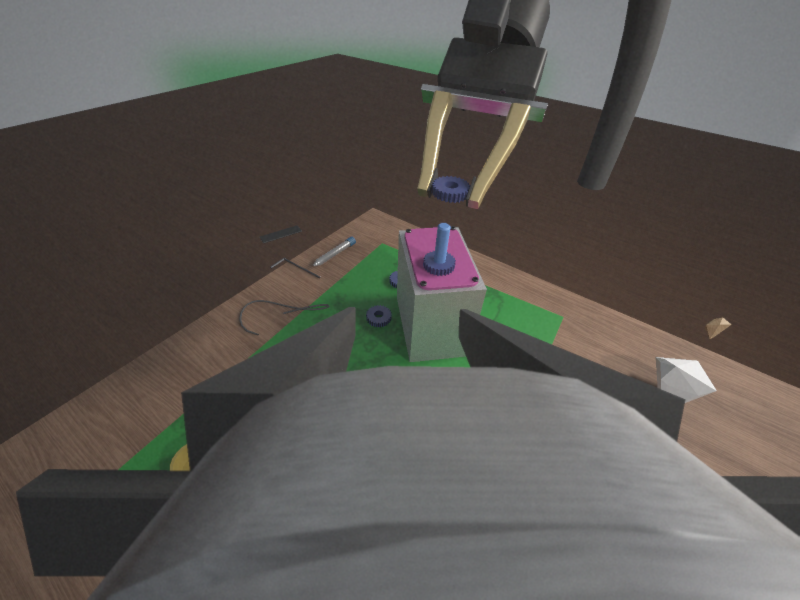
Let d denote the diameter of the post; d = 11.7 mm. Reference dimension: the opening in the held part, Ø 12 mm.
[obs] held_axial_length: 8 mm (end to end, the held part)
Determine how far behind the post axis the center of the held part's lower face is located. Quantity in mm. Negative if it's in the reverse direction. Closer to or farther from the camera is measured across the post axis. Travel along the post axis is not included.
0

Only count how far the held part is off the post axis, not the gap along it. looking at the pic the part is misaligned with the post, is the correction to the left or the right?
to the left

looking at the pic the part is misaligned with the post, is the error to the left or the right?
to the right

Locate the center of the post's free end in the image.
[444, 225]

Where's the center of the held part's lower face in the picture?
[450, 193]

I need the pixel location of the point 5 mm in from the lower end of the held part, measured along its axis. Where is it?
[450, 187]

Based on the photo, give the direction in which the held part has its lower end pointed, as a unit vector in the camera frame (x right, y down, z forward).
[-0.04, 0.71, 0.70]

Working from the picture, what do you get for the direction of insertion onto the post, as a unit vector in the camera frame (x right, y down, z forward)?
[-0.03, 0.71, 0.70]

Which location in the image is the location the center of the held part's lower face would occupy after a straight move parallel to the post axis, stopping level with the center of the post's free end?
[445, 225]

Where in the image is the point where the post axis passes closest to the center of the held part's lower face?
[448, 193]
